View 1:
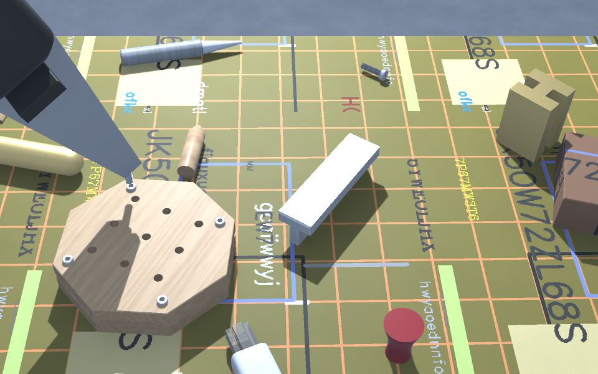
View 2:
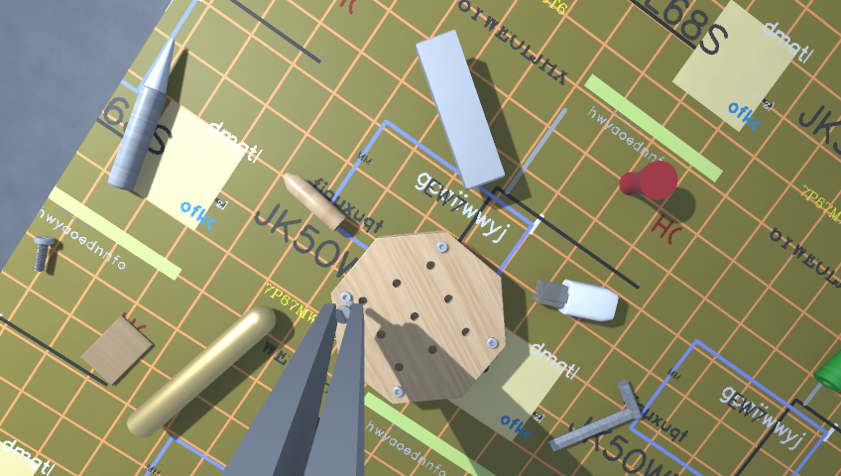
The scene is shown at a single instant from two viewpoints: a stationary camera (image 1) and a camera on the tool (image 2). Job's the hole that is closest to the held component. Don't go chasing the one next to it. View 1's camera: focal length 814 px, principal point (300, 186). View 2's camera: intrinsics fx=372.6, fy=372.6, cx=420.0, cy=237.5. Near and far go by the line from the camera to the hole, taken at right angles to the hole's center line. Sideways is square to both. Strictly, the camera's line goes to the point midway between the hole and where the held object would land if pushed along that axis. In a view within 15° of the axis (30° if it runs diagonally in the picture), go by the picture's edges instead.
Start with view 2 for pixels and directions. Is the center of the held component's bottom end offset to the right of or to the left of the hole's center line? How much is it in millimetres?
4.1 mm left
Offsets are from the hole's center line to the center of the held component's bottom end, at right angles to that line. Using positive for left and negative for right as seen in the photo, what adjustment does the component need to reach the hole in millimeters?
-4.1 mm
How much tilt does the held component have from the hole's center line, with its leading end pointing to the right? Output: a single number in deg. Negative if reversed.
0
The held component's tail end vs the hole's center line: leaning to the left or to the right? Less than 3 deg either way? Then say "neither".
neither
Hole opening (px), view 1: (135, 198)
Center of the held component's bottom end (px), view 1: (129, 181)
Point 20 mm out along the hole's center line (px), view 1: (130, 172)
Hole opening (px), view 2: (362, 301)
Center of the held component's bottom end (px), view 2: (350, 304)
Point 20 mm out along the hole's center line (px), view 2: (356, 312)
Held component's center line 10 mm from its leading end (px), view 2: (346, 310)
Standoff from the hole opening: 8.8 mm
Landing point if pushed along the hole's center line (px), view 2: (353, 300)
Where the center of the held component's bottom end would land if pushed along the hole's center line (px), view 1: (131, 193)
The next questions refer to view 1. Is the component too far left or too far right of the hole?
left
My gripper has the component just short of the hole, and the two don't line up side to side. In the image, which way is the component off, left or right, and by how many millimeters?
Left, 1.3 mm
